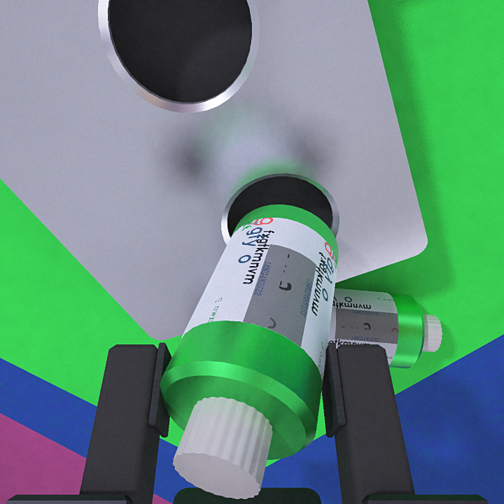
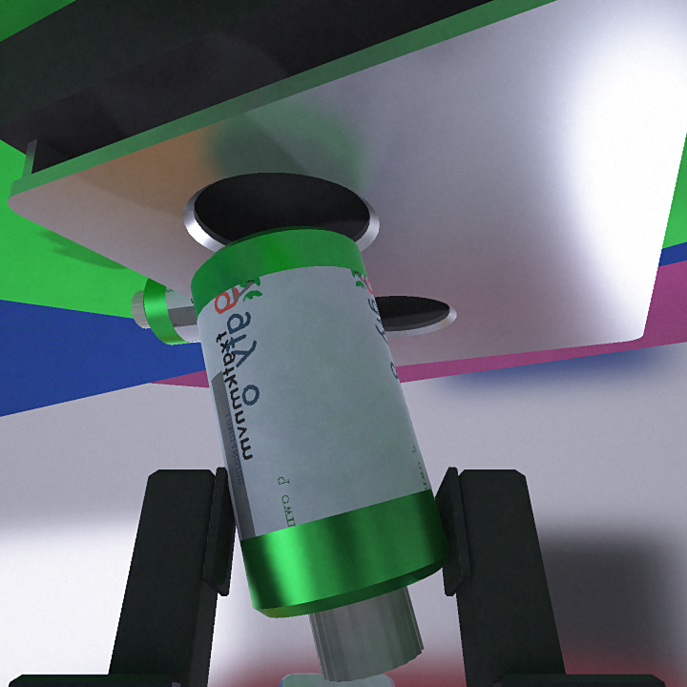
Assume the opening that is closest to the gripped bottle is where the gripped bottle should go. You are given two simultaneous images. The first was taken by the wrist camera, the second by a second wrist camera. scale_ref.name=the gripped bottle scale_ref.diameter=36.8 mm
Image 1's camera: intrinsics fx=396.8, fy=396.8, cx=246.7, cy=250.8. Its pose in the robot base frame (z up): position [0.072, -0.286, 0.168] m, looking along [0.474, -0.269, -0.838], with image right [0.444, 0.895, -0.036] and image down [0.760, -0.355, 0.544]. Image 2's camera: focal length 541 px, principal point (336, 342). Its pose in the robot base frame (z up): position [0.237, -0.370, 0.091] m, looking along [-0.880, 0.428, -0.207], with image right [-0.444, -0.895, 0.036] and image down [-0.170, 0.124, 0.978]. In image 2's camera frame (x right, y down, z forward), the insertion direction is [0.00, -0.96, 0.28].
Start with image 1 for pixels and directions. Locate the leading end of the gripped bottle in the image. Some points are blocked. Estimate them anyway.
(285, 247)

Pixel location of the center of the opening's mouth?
(280, 227)

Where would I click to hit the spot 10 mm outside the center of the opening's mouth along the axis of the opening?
(282, 243)

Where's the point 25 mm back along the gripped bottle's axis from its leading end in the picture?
(270, 296)

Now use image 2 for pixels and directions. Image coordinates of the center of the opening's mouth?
(282, 228)

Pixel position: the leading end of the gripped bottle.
(275, 267)

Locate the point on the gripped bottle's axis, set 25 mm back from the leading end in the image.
(302, 376)

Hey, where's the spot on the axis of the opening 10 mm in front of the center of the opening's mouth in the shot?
(281, 269)

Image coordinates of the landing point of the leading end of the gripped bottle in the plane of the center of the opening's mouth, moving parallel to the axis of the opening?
(277, 225)

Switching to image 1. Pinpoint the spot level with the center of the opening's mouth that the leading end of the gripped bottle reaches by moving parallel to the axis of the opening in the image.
(282, 230)

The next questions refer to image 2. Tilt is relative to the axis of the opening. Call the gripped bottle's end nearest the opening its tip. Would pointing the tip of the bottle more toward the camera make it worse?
No

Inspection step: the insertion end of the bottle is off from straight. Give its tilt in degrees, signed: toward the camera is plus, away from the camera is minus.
-3°

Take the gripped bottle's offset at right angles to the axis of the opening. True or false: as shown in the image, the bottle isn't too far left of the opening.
False

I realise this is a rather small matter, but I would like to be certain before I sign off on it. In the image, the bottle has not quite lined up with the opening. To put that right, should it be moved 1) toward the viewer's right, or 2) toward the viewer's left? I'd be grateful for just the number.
1

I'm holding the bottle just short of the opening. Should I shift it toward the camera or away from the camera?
I should shift it away from the camera.

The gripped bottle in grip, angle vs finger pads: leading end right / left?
Left

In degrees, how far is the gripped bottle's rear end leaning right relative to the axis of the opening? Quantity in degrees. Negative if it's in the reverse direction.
14

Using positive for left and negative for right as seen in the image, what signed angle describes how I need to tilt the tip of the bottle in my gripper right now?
-14°

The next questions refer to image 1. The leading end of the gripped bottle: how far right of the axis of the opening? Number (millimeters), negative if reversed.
1
